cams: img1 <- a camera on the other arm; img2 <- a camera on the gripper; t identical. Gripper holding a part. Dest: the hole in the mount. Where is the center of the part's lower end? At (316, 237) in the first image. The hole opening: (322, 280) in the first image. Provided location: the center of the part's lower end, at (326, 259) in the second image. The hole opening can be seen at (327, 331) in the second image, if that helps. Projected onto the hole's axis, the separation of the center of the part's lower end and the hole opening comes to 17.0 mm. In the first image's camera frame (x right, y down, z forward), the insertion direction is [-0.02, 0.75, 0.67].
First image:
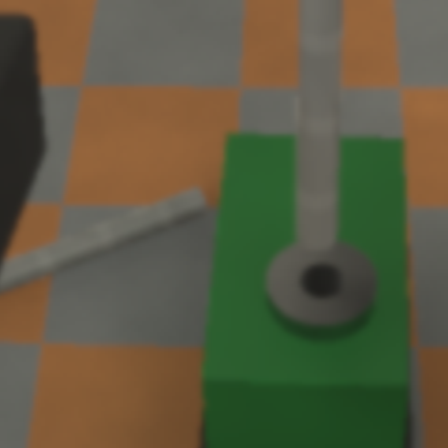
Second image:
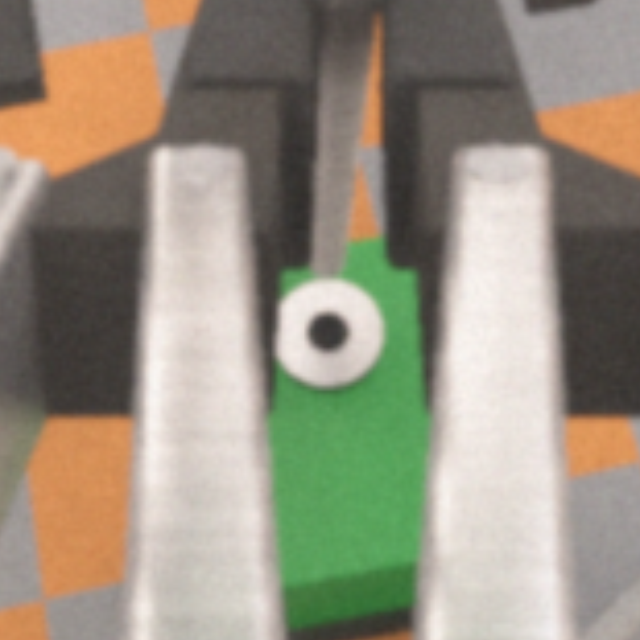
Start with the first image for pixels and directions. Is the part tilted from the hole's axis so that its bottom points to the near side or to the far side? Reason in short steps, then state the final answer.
If it were straight, the part would be seen about 40° from end-on
It's seen about 49° from end-on
Its top leans 49 - 40 = 9° to the far side, so its bottom points to the near side
Final answer: Near side

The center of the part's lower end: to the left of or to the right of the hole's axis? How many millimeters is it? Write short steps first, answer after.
Bottom at (316, 237), hole at (322, 280)
Gap along the axis ≈ 17.0 mm
Pushed straight in, it lands at (315, 308)
Its miss has a component of 6.3 px left
Scale that way ≈ 6.37 px/mm
Offset = 6.3 / 6.37 = 1.0 mm
Final answer: 1.0 mm left

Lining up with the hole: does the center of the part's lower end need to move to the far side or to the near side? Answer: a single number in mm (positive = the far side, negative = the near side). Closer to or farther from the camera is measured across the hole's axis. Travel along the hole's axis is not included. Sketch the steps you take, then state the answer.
The first image: bottom at (316, 237), hole at (322, 280)
The second image: bottom at (326, 259), hole at (327, 331)
Let g be the gap along the axis, d the offset away from the first image's camera, and s the offset to the right in the first image
s ≈ -1.0 mm
In the first image it looks 6.3 mm out along the axis: 0.63 g + 0.78 d = 6.3
In the second image it looks 11.0 mm out along the axis: 0.33 g - 0.93 d - 0.15 s = 11.0
Solving: g = 17.0 mm, d = -5.6 mm
Final answer: +5.6
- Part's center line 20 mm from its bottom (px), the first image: (318, 127)
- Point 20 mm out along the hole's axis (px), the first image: (324, 196)
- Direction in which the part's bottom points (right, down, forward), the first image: [-0.02, 0.84, 0.54]
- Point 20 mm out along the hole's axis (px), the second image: (326, 286)
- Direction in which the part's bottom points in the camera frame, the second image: [-0.03, 0.39, 0.92]
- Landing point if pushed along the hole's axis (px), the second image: (327, 298)

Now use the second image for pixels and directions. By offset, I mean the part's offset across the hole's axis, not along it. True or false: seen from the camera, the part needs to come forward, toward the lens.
True

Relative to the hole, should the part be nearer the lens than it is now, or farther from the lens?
Nearer

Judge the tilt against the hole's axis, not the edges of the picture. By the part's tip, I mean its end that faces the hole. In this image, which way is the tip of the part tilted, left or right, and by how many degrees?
Left, 2 degrees

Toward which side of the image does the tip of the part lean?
Left

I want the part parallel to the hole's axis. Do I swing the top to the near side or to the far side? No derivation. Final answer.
Far side
